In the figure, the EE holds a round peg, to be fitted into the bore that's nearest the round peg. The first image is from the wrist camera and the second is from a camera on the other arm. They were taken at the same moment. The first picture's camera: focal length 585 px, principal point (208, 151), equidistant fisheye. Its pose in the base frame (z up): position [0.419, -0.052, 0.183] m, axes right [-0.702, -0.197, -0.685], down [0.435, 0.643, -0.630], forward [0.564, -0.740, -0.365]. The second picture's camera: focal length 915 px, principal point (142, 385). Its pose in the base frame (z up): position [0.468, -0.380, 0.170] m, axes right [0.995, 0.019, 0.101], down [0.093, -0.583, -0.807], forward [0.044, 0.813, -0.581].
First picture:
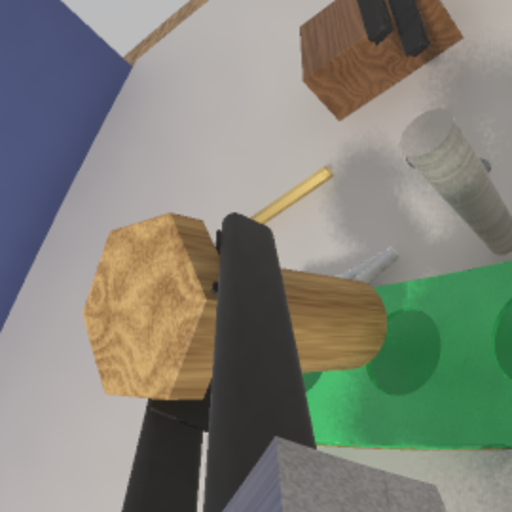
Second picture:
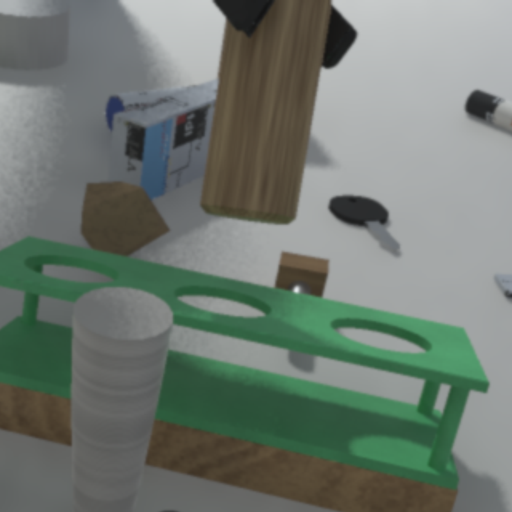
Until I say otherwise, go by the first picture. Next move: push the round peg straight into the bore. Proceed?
Not yet. Tilt the round peg's tail end 10° toward the top of the picture and 7° away from the viewer, pivoting on its tip. Move the round peg 3 mm toward the bottom of the picture and 3 mm toward the viewer. Then push it straight in.
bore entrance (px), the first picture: (401, 351)
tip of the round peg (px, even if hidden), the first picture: (351, 324)
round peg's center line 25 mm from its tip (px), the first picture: (298, 322)
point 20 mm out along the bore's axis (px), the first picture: (366, 339)
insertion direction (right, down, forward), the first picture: [0.75, 0.42, 0.51]
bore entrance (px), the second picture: (222, 300)
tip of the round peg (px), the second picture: (246, 218)
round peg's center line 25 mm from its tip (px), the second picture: (261, 126)
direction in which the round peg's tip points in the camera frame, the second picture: [-0.14, 0.98, 0.15]
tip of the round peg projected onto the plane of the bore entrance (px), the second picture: (228, 305)
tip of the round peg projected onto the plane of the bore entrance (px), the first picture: (396, 340)
